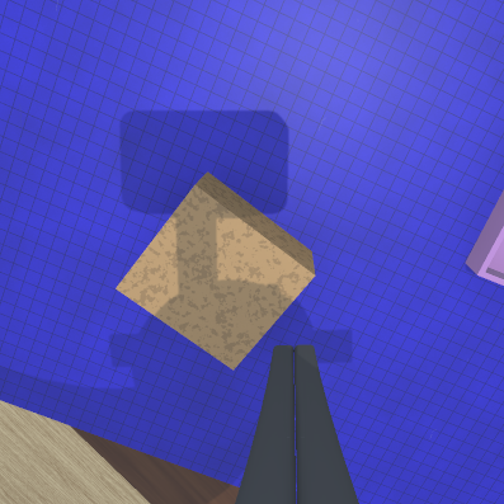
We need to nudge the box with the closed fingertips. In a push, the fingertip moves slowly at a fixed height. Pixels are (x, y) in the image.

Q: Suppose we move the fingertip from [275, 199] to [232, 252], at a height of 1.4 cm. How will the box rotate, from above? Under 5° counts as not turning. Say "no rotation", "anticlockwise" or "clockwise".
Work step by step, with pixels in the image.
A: In the image, it goes mostly down.
The center of mass is at [220, 268]. Projected to the push's height, it's at [221, 264].
The push's line passes through the center of mass.
Pushing down, through the center of mass, slides it with almost no turn.
Answer: no rotation
